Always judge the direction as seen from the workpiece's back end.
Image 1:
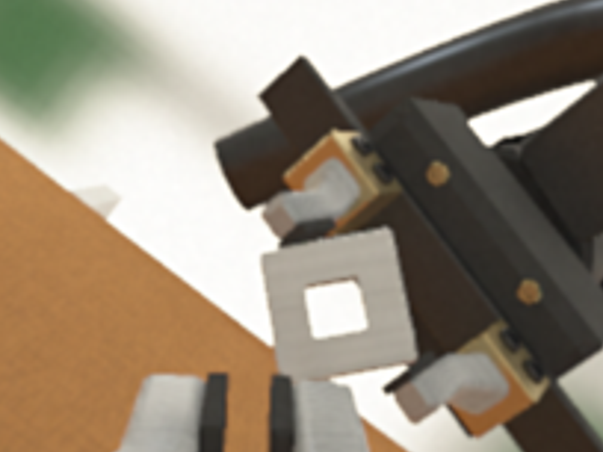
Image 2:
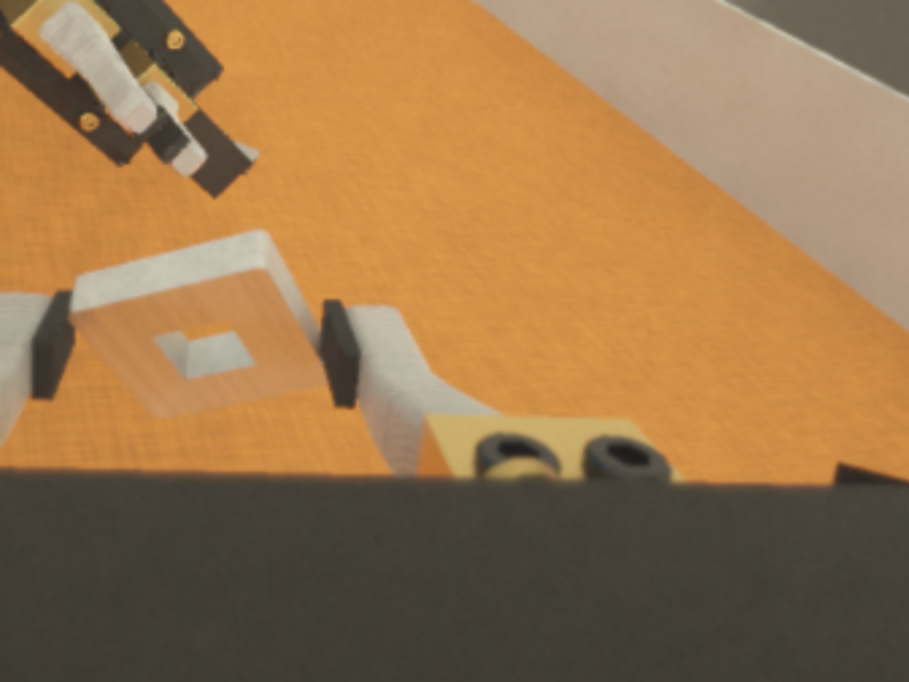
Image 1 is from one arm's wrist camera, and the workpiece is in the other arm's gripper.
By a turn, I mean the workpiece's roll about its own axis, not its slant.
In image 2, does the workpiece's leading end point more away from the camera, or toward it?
away
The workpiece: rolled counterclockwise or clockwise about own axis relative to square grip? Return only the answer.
counterclockwise
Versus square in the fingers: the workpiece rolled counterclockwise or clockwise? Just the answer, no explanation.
counterclockwise
